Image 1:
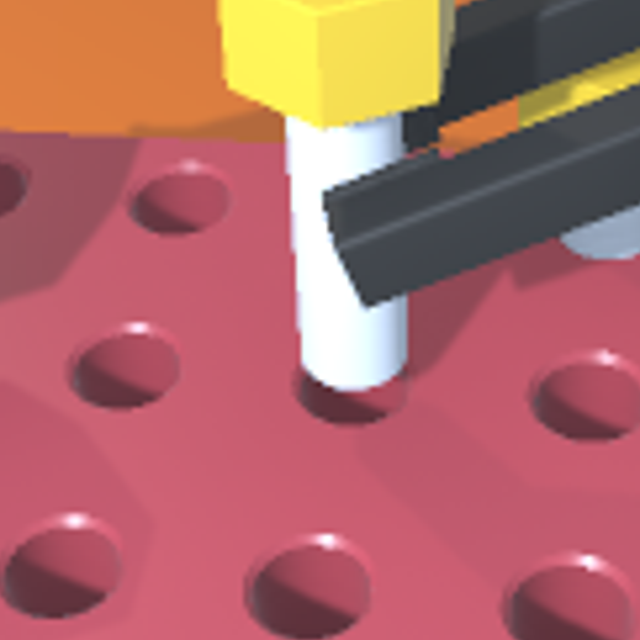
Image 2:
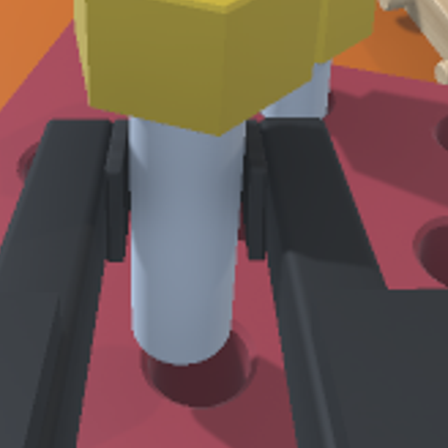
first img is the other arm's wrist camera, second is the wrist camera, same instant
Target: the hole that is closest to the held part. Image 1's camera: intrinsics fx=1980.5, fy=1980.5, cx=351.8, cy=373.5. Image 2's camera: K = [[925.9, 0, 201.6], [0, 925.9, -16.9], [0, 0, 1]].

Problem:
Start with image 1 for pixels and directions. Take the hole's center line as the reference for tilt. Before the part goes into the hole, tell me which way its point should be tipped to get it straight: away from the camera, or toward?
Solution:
Away
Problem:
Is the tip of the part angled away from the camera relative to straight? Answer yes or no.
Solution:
no
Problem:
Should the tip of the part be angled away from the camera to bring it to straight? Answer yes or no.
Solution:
yes
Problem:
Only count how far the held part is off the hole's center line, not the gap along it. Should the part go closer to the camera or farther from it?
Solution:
Farther
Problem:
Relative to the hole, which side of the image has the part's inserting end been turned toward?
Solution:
Left
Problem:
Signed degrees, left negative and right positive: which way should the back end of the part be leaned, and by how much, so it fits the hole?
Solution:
-2°
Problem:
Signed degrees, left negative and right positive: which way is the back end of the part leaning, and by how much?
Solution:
+2°
